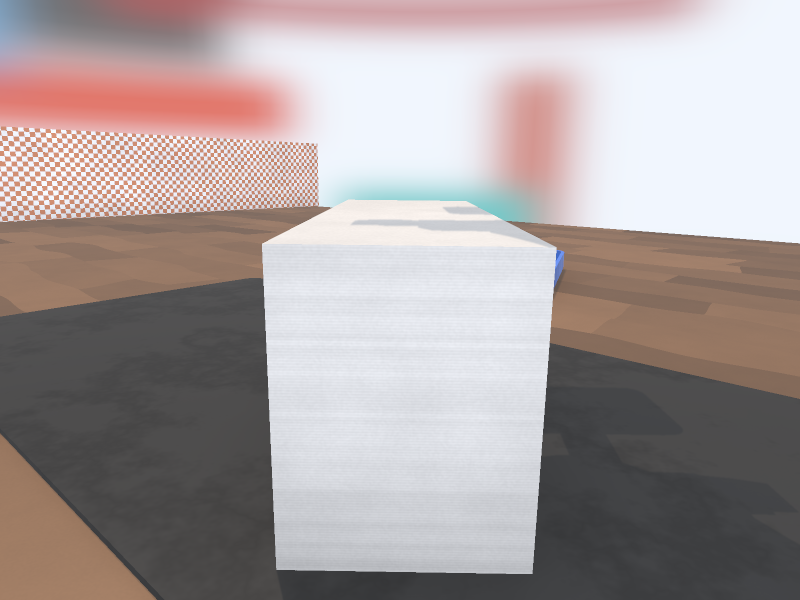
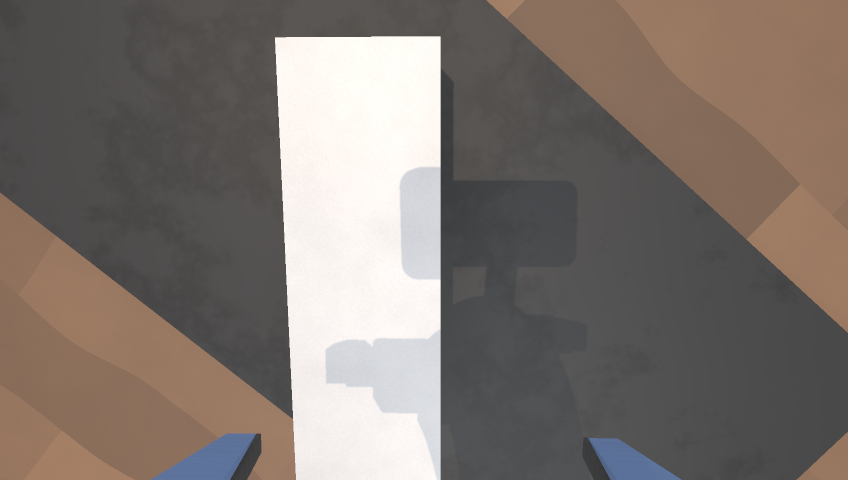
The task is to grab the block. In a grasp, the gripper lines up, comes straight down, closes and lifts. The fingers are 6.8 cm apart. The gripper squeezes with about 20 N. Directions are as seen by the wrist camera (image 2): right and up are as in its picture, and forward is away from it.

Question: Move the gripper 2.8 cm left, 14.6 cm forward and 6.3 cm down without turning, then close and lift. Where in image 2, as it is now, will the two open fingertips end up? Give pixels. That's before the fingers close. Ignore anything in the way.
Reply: [290, 468] and [436, 470]

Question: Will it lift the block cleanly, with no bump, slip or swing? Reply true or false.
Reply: false
